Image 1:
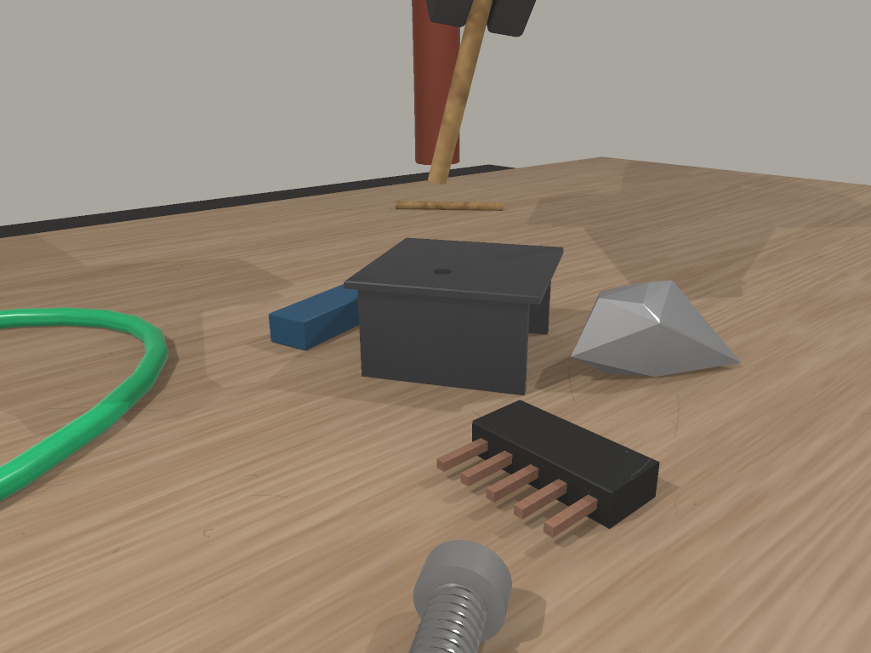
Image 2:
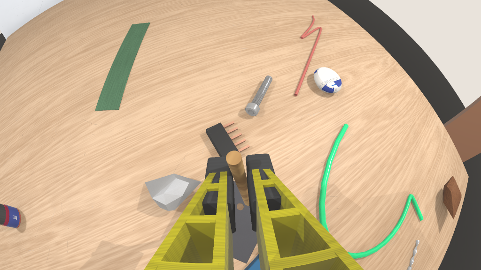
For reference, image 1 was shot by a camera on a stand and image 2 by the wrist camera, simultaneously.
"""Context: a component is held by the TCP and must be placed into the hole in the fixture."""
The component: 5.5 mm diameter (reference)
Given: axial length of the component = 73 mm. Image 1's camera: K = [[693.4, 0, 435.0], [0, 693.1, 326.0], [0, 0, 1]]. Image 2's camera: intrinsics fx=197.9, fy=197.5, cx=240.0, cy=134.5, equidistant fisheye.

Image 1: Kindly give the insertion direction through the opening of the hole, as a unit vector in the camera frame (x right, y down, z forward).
[0.01, 0.94, 0.35]
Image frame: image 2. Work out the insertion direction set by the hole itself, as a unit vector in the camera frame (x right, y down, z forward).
[-0.13, 0.44, 0.89]
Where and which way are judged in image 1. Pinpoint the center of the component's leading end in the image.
(436, 181)
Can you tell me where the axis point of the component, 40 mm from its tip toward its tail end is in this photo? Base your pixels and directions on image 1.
(472, 37)
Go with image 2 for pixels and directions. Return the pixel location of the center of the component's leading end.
(248, 201)
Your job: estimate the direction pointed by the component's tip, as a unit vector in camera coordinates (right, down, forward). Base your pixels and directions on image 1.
[-0.24, 0.89, 0.38]
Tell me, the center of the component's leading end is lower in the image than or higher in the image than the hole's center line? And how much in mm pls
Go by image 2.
Higher, 0.6 mm
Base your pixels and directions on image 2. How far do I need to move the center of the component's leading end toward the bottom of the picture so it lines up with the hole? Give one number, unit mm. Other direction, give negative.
+0.6
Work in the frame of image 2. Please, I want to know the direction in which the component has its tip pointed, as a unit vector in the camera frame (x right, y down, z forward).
[0.10, 0.52, 0.85]
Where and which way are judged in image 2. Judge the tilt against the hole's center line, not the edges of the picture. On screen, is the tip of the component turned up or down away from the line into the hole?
down
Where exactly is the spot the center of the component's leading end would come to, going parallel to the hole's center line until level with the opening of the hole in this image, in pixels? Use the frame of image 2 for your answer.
(242, 205)
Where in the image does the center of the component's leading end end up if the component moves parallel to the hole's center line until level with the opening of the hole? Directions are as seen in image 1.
(437, 272)
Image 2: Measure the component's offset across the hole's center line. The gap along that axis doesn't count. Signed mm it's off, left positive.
-1.6 mm
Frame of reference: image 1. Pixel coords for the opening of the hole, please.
(442, 271)
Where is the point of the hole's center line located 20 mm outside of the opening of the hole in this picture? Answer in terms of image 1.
(442, 206)
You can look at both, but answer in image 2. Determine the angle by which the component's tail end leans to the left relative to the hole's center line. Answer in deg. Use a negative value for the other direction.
+14
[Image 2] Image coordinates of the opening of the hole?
(240, 206)
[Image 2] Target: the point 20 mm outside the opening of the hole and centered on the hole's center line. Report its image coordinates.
(244, 203)
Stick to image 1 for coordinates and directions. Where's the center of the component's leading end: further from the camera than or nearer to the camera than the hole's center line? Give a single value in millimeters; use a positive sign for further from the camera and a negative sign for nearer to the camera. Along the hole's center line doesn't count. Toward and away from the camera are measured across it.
-0.9
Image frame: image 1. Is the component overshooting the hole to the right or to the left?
left
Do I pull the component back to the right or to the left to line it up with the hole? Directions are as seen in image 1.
right
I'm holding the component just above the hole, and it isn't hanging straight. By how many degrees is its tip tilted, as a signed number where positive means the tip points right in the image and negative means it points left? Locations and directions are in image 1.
-14°
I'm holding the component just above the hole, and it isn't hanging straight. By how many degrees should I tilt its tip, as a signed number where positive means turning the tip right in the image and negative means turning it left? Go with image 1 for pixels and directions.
14°
